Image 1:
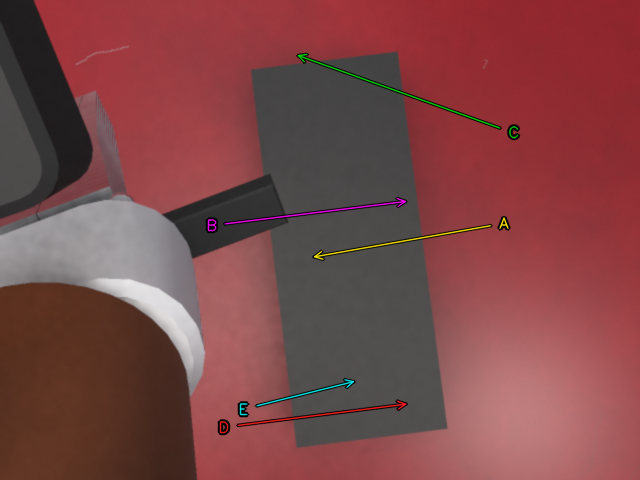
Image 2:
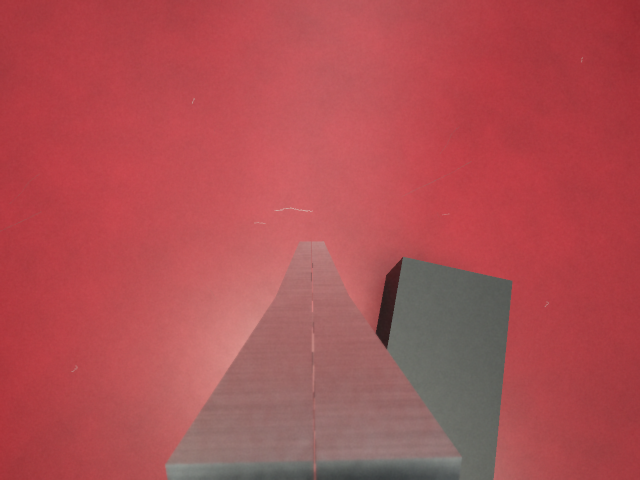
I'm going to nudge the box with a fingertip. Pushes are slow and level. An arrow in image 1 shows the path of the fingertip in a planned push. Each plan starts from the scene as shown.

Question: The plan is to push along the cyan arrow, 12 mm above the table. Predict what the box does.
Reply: It slides, and turns counterclockwise by about 20° (seen from above).

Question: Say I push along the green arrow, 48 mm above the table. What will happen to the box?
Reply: It slides, and turns counterclockwise by about 25° (seen from above).

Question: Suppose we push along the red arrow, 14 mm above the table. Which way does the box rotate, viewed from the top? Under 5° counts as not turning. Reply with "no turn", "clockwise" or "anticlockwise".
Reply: anticlockwise
